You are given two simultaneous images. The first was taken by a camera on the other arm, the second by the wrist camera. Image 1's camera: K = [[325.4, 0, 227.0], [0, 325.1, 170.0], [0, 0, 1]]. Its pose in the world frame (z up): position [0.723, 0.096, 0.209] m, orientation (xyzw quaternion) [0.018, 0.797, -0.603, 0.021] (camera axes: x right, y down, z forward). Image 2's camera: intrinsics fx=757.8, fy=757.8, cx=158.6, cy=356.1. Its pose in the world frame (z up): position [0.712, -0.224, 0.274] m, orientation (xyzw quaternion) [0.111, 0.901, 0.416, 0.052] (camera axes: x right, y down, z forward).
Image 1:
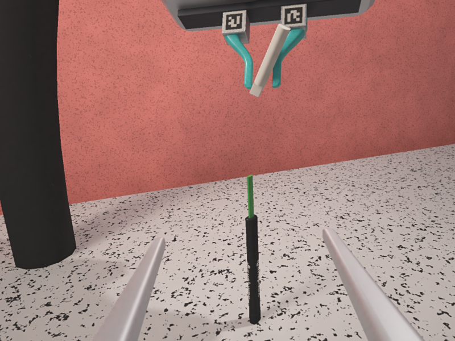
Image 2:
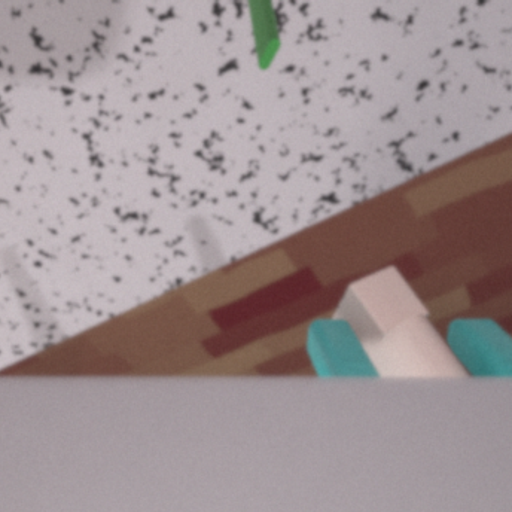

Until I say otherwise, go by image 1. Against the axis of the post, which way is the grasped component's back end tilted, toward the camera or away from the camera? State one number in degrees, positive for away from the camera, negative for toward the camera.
-20
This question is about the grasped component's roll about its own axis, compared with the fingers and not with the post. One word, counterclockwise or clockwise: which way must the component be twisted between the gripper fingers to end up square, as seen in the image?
counterclockwise
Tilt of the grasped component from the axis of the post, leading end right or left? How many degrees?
24° left
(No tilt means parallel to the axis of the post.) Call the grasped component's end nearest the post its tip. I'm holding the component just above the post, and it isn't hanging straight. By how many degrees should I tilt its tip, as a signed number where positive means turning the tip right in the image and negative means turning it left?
24°
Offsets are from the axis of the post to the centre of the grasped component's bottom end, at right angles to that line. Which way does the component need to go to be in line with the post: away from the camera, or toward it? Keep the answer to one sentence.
It needs to go away from the camera.
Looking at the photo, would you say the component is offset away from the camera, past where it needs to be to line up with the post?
No
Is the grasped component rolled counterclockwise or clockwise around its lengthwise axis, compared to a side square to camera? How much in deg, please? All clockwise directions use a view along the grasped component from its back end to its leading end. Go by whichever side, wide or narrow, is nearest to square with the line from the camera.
Hard to tell from this view: somewhere between 29° clockwise and 0°. A closer look or another angle would help.
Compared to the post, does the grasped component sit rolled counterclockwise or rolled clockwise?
Counterclockwise
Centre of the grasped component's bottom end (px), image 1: (255, 93)
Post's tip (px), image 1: (249, 175)
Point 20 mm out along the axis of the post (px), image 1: (248, 151)
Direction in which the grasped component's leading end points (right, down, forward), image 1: [-0.34, 0.75, 0.56]
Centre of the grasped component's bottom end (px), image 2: (359, 296)
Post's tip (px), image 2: (269, 54)
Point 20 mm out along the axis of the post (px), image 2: (280, 112)
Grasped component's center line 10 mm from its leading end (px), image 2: (400, 353)
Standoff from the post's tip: 63.1 mm
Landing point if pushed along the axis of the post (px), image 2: (303, 65)
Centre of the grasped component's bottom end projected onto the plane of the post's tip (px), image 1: (258, 176)
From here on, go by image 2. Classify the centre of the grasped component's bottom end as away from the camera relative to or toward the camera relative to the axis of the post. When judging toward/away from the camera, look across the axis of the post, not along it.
Away
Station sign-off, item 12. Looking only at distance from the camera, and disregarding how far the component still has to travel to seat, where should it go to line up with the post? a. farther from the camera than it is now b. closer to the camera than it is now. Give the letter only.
b
